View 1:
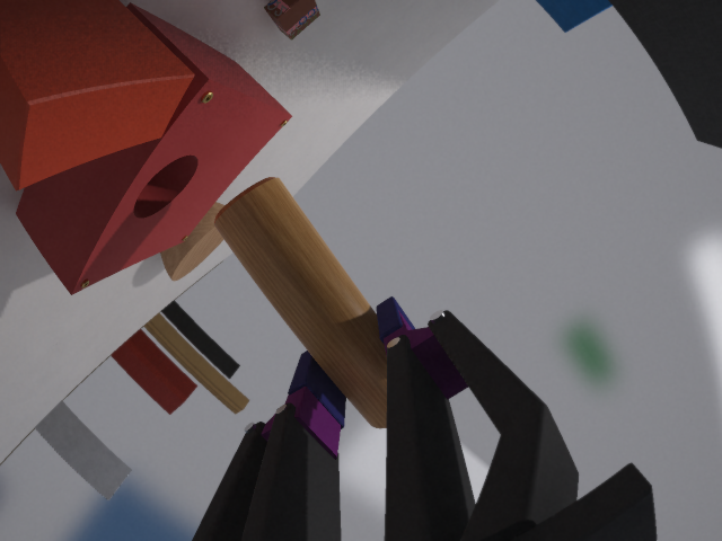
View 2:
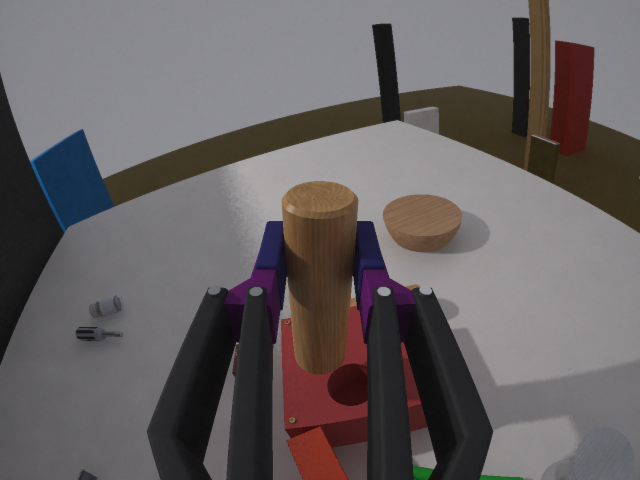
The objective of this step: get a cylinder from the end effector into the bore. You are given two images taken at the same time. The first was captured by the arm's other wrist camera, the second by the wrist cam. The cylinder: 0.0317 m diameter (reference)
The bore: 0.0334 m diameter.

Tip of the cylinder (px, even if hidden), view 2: (319,355)
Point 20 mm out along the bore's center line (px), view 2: (349,368)

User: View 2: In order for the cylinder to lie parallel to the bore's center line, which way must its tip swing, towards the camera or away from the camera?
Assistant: Towards

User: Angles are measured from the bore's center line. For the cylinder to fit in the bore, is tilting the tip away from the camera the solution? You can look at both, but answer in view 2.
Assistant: No
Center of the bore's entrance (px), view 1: (166,187)
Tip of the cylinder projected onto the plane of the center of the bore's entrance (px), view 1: (203,155)
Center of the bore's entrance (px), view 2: (351,384)
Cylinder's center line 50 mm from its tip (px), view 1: (317,299)

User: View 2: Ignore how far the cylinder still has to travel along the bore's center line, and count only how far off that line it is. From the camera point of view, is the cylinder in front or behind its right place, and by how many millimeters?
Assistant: Behind, 12 mm
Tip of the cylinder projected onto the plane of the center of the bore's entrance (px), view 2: (325,375)
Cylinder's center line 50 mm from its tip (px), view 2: (319,300)
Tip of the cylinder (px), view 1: (244,198)
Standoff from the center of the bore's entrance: 25 mm

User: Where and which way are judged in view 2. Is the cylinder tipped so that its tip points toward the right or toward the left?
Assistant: Its tip points toward the left.
